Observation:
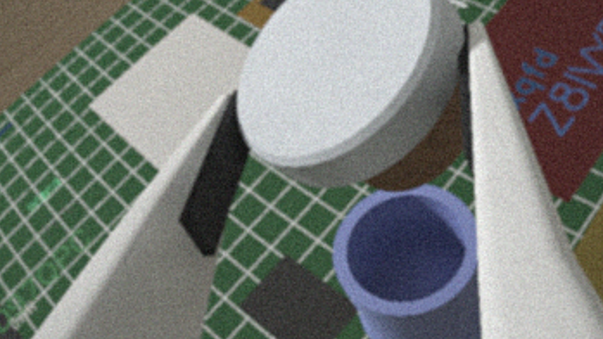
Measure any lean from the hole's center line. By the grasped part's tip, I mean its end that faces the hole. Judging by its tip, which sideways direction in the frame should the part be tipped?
Left
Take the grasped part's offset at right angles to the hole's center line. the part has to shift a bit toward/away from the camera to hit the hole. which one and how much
away, 4.2 mm
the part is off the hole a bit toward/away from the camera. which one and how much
toward, 4.2 mm
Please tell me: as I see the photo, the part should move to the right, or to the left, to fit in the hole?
To the left
